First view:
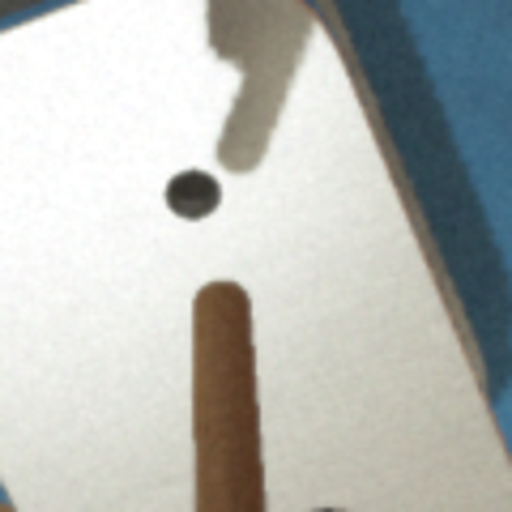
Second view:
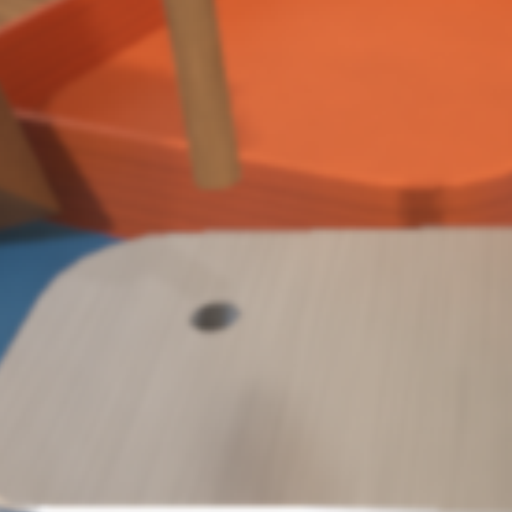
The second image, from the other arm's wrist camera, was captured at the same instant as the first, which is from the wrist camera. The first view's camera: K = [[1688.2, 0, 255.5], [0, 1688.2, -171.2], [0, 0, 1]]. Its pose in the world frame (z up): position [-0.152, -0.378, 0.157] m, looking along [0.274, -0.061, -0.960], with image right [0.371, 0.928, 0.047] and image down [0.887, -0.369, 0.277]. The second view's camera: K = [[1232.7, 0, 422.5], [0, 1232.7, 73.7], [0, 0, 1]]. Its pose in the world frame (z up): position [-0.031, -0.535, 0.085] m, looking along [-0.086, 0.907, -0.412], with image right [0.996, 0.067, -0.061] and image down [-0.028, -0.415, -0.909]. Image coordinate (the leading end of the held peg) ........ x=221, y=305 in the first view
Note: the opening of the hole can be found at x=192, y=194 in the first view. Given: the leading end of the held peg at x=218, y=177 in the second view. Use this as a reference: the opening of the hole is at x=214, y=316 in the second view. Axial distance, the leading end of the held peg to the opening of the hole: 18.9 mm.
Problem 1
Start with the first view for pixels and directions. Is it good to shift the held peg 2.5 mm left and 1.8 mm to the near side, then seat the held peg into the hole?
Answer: Yes. It's already straight, so go ahead.
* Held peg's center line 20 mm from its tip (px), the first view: x=227, y=432
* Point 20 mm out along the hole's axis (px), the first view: x=195, y=296
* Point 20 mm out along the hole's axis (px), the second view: x=193, y=177
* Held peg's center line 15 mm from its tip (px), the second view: x=199, y=64
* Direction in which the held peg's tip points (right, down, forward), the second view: [0.07, 0.91, 0.41]
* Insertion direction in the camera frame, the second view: [0.06, 0.91, 0.41]
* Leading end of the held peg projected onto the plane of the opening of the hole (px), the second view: x=237, y=308
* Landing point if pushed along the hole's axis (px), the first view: x=216, y=208
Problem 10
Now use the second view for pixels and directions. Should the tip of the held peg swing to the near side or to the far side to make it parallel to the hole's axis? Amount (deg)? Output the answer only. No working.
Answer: 0 degrees
